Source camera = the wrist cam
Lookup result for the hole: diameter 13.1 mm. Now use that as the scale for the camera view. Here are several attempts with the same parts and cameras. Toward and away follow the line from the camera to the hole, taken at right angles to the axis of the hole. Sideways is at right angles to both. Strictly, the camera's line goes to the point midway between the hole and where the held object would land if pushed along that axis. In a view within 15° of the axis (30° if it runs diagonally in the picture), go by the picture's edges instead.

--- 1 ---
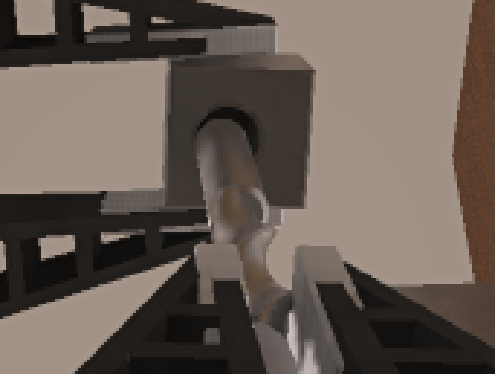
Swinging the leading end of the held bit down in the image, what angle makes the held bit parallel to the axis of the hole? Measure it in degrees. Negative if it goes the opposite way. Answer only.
4

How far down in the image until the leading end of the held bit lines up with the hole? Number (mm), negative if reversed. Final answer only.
0.9

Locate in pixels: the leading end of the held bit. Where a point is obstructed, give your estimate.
[220, 142]

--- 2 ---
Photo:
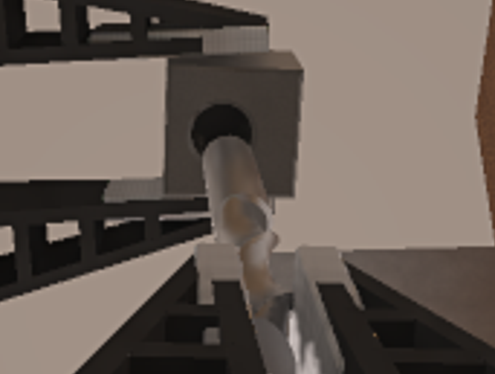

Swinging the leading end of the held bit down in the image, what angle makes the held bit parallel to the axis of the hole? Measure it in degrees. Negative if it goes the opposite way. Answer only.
0

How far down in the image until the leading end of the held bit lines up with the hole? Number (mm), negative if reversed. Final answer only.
0.2

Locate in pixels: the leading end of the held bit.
[227, 159]

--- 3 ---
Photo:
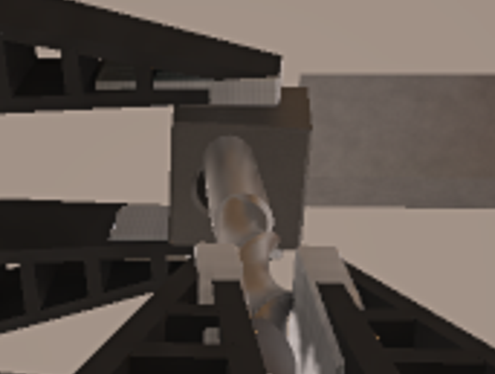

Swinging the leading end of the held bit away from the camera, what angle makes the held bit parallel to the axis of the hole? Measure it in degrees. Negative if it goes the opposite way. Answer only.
-10

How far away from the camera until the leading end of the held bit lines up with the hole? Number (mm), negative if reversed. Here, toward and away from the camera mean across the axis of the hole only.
11.8

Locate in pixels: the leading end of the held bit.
[227, 159]

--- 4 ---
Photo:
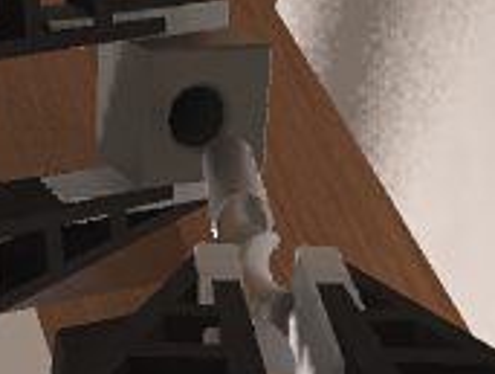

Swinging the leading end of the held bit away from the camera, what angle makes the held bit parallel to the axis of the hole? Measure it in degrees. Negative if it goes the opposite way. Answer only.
-24

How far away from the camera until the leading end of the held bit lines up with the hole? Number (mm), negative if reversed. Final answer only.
-2.7

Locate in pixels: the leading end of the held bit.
[227, 159]

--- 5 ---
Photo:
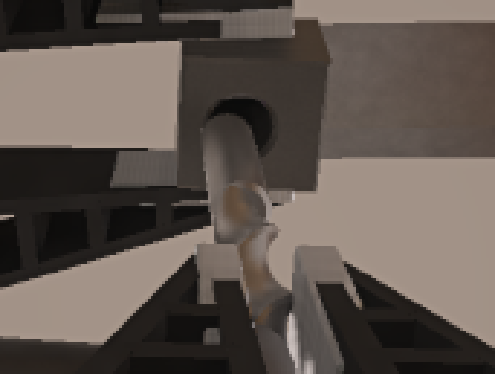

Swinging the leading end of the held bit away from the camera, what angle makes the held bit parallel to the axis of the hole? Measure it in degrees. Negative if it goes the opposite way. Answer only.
-8

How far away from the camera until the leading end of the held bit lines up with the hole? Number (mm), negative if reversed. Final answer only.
-0.1

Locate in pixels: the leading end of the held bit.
[226, 137]

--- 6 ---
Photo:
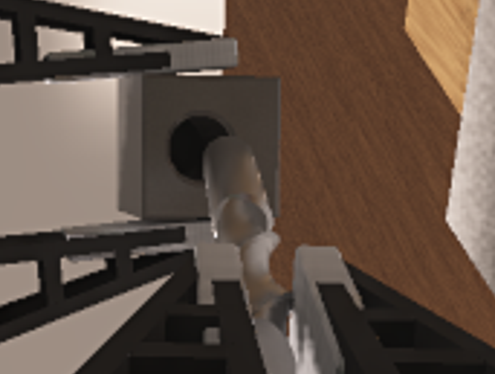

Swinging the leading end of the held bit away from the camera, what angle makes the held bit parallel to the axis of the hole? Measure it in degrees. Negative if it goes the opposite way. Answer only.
-12

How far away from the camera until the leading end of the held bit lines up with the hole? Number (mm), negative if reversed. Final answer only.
-4.4

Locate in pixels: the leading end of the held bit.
[227, 159]

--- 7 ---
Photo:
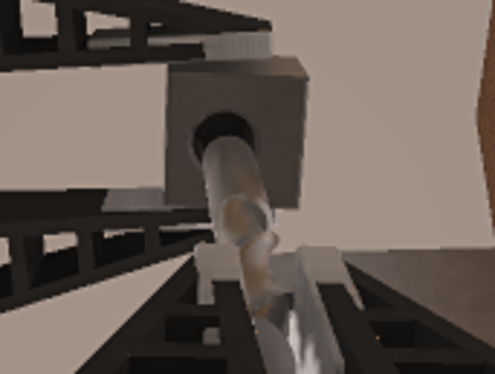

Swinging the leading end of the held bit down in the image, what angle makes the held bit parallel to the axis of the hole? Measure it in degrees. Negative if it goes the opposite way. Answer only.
0

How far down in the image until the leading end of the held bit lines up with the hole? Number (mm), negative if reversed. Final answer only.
0.0

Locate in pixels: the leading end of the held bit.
[227, 159]

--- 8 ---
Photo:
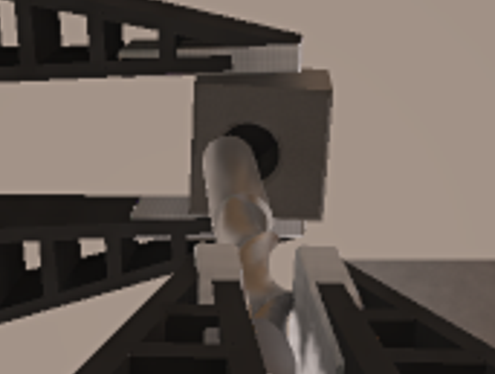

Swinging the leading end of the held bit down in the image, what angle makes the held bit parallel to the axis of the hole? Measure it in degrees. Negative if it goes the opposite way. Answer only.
0

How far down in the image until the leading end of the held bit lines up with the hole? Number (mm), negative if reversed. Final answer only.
3.1

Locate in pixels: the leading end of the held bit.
[227, 159]
